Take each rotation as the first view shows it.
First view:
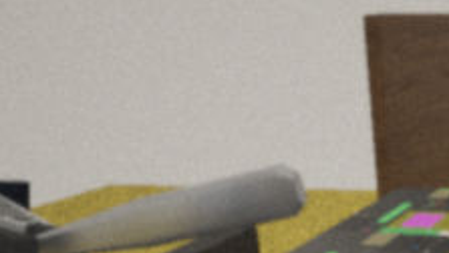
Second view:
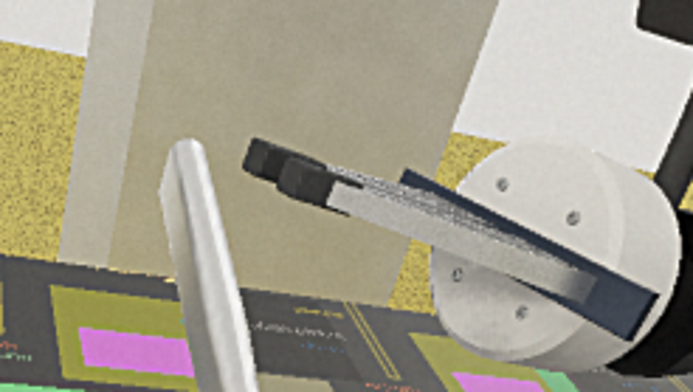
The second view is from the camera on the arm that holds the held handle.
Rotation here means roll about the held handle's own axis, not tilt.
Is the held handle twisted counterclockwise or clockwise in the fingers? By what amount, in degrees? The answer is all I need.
Counterclockwise, 15°

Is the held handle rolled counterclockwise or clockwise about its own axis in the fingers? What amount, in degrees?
Counterclockwise, 15°

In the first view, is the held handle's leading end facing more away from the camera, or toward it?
Toward
